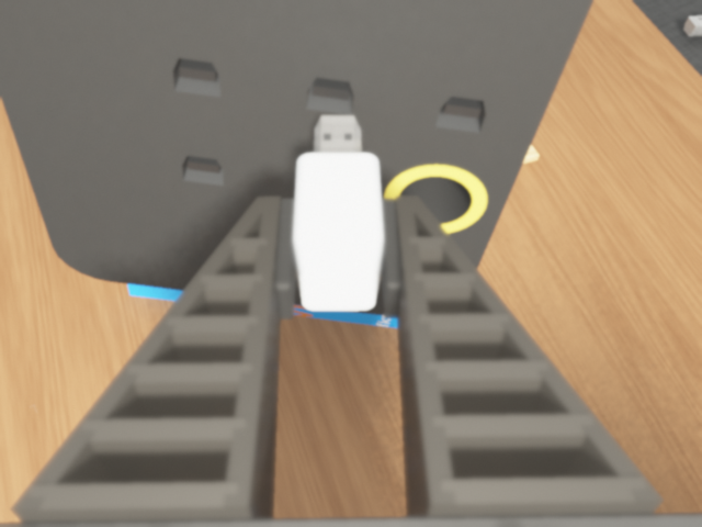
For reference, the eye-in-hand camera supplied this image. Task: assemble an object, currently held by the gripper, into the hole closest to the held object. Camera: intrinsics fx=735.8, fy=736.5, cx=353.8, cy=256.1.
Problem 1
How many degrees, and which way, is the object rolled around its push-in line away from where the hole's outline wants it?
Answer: 6° counterclockwise.
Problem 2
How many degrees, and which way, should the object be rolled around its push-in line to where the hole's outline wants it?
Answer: 6° clockwise.
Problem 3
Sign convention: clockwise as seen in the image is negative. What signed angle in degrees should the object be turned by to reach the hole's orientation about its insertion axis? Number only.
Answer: -6
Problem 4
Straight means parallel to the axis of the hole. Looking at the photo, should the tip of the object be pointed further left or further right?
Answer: It should be pointed further right.
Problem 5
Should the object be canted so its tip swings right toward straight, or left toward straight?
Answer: Right
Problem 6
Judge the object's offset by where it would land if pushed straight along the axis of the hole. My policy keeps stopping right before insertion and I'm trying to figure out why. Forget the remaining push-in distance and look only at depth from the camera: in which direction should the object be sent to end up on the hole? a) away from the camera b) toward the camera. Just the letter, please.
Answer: b
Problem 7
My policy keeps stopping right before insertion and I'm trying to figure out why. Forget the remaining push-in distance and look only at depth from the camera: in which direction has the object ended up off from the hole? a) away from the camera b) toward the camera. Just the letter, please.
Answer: a
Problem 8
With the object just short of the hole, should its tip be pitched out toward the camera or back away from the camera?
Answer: Out toward the camera
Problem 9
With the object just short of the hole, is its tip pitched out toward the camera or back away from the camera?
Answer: Back away from the camera
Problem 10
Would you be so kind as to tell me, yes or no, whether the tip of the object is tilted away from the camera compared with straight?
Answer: Yes
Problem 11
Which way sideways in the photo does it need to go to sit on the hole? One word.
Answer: left
